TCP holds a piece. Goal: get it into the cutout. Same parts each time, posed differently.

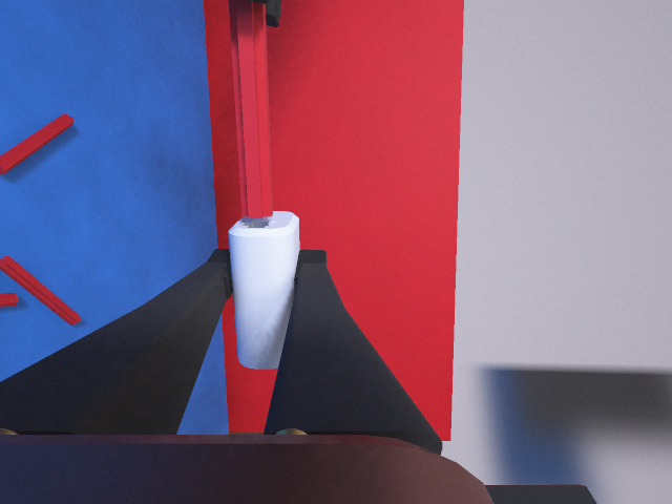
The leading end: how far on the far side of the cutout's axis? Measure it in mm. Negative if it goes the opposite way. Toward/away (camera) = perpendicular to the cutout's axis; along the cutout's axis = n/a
0

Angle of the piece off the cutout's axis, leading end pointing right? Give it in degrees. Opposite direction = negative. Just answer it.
0

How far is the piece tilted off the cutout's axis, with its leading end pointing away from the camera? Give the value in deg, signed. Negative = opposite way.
0

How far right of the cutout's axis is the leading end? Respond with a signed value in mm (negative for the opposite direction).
0

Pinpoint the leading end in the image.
(257, 215)

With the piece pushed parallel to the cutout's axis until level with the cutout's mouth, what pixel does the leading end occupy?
(258, 223)

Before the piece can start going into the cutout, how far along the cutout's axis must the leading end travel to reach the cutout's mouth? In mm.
3 mm

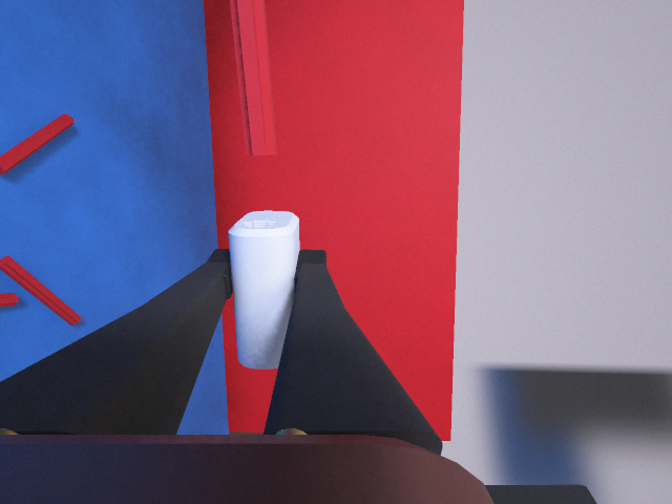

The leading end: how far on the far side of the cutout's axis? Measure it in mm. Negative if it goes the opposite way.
4

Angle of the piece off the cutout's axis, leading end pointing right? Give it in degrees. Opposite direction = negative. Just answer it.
3

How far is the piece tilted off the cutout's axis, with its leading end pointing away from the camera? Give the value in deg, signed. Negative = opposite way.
-1

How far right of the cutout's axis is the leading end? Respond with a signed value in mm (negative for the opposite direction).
2

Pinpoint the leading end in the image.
(261, 155)

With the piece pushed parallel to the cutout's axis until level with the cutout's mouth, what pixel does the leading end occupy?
(264, 220)

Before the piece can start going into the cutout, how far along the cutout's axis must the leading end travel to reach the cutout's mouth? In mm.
21 mm

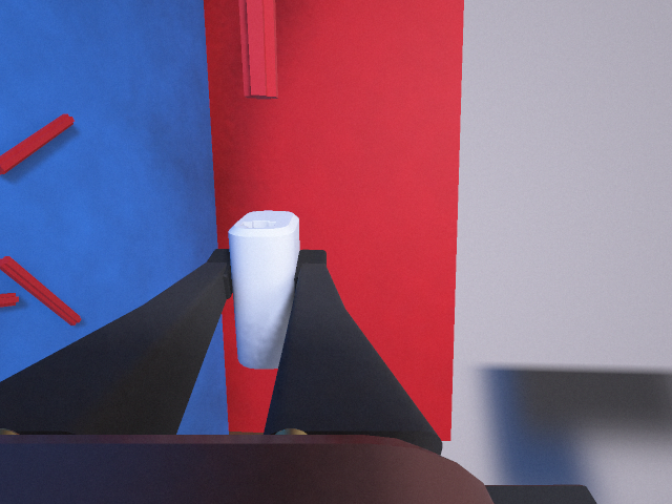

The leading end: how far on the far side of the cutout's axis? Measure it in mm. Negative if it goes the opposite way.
-1

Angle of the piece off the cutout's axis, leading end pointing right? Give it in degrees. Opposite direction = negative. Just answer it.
0

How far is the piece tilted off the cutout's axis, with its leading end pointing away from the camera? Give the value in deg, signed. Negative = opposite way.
0

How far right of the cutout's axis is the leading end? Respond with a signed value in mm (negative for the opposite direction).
3

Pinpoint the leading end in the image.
(261, 97)

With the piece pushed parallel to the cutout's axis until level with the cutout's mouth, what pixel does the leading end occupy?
(266, 224)

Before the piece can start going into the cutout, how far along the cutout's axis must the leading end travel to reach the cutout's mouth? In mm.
37 mm

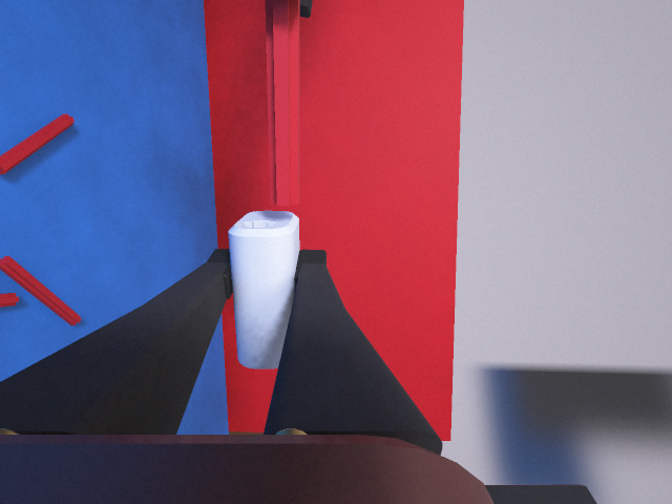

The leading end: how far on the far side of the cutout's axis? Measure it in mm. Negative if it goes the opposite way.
1

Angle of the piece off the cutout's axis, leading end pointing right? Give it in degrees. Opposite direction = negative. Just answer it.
-1

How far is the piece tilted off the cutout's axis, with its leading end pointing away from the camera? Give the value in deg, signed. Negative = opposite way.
-1

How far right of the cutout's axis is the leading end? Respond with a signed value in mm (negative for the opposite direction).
9

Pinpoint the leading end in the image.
(285, 203)

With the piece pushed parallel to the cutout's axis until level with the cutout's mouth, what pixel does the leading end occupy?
(285, 222)

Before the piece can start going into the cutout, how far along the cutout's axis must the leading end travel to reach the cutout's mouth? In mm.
6 mm

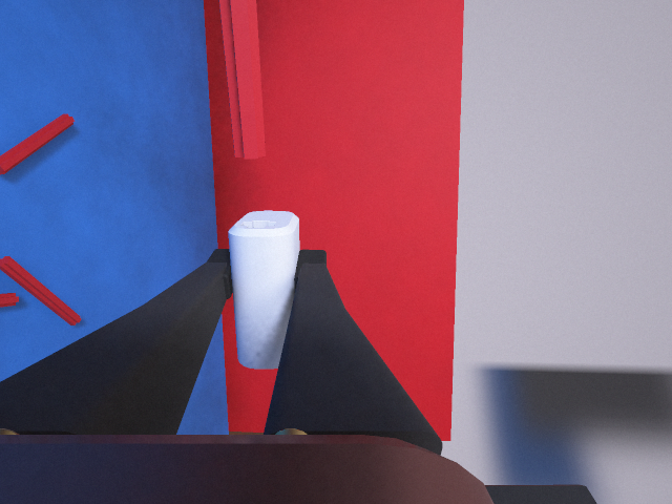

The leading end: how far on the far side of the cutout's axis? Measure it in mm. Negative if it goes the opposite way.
1

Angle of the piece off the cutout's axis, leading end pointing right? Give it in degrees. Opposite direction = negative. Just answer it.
1

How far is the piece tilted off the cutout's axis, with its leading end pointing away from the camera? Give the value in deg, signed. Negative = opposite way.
10

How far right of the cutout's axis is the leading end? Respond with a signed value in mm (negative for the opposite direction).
-1

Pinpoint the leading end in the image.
(250, 155)

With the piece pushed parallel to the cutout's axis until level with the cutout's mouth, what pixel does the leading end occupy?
(253, 223)

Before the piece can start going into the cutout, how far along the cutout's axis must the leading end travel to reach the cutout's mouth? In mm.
21 mm

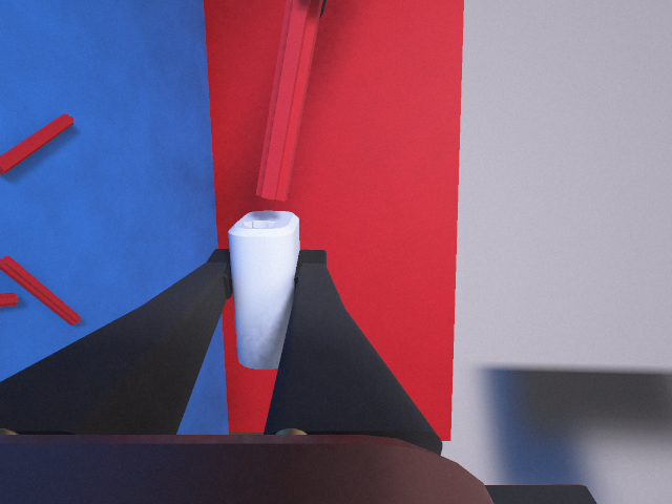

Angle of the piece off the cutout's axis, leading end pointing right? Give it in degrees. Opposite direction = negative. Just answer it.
-12

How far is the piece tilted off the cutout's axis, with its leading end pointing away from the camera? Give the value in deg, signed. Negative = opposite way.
0

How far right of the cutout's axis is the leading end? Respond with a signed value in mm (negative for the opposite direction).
4

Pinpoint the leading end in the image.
(271, 197)

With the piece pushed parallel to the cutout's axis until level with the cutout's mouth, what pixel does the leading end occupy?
(272, 223)

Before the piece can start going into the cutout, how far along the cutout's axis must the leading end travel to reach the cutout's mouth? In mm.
8 mm

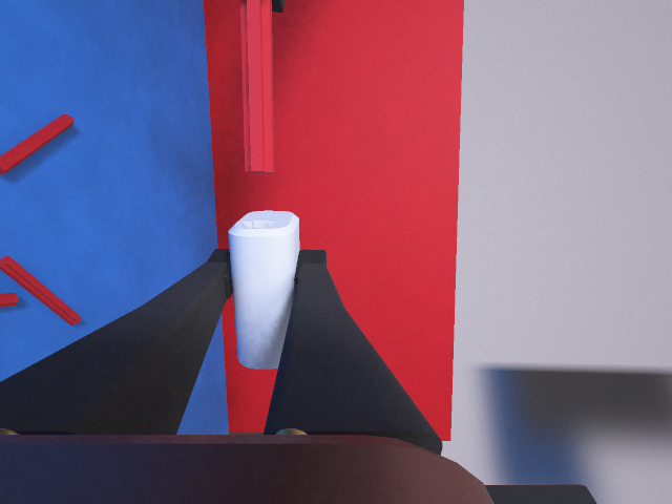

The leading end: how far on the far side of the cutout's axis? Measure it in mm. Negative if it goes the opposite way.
10

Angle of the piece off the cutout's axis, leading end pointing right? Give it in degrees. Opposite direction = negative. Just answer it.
-1

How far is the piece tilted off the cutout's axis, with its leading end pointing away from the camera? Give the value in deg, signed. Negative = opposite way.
-9

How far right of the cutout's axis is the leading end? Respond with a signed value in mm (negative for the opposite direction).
1

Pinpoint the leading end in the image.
(260, 172)

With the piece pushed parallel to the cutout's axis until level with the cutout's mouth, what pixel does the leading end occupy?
(262, 217)

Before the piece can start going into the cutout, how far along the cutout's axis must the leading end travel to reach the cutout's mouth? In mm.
15 mm

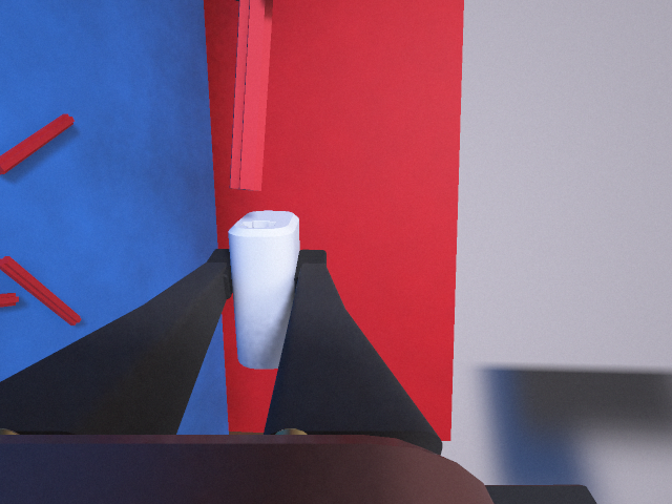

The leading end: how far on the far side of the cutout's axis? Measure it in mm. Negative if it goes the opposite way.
-2

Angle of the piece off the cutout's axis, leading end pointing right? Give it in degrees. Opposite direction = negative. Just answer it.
-6

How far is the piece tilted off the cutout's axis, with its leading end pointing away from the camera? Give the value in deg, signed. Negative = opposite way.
-9

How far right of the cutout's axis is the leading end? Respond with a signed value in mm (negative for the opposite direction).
-3

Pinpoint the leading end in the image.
(245, 189)

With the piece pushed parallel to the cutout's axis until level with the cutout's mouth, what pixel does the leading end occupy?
(247, 225)

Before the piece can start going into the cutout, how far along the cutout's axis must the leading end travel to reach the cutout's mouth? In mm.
11 mm
